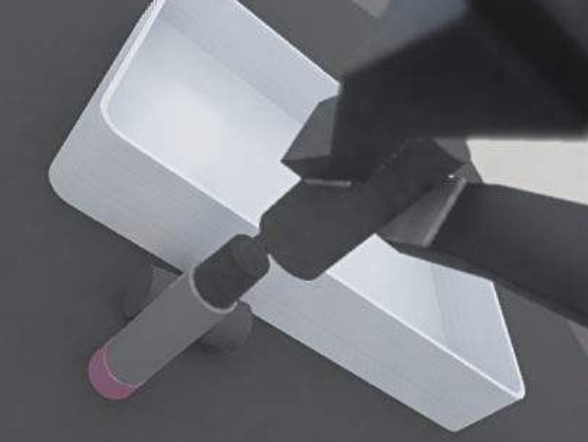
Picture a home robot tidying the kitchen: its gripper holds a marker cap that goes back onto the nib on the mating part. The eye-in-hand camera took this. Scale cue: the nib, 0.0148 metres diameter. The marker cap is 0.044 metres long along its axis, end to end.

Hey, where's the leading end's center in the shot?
[291, 244]
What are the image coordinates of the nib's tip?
[276, 232]
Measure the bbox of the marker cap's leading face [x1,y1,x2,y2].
[258, 209, 322, 281]
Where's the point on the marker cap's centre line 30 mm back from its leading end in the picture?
[385, 165]
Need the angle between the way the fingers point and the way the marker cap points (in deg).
48 deg
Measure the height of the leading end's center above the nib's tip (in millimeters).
10.7 mm
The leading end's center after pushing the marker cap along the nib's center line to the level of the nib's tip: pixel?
[261, 268]
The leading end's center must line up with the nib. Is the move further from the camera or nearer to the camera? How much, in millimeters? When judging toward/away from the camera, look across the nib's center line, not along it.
further, 15.0 mm
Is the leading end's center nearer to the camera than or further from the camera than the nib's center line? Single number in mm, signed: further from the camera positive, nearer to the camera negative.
-15.0
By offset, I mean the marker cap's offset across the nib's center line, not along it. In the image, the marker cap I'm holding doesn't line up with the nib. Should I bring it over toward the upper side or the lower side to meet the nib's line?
upper
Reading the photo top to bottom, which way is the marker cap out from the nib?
Toward the bottom
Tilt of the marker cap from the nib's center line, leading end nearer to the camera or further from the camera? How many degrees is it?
0 deg
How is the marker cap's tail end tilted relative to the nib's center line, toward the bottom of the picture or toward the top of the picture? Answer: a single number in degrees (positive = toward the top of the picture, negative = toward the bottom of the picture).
0
